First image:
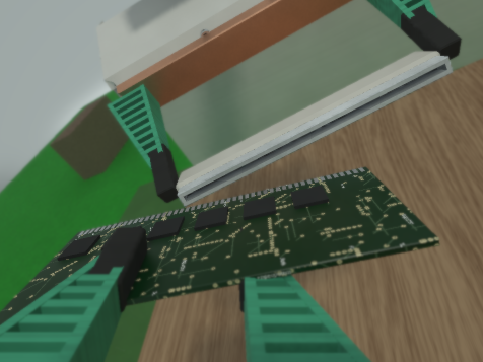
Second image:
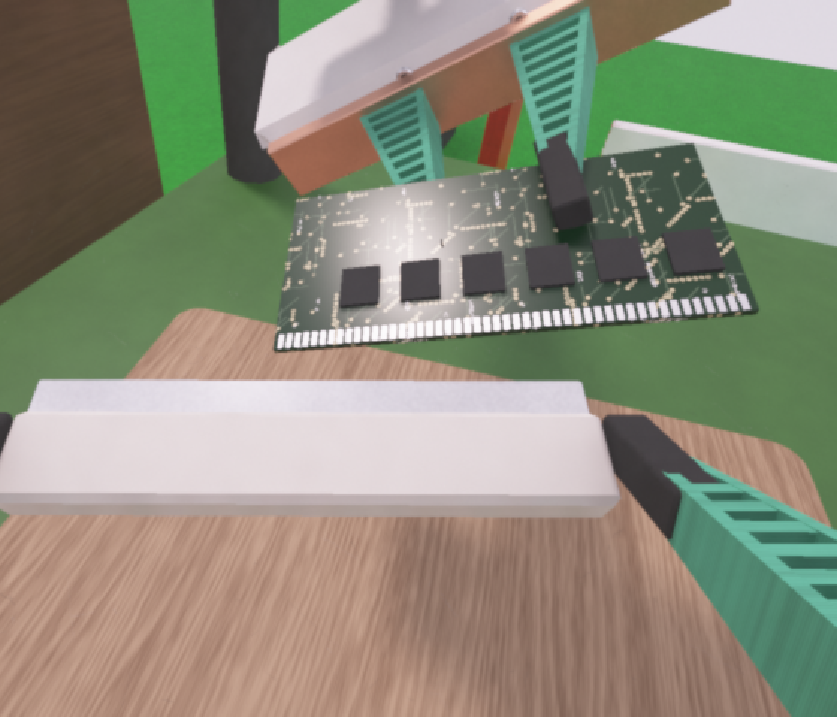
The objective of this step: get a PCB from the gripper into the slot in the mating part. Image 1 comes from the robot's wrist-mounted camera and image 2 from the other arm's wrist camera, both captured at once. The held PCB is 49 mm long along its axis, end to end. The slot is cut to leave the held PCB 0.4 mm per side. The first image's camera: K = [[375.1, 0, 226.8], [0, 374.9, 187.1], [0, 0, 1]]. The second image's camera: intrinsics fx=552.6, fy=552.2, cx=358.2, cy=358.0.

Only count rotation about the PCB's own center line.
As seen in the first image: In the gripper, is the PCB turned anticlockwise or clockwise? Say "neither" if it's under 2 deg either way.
anticlockwise
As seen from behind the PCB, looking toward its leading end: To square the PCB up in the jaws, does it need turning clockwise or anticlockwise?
clockwise
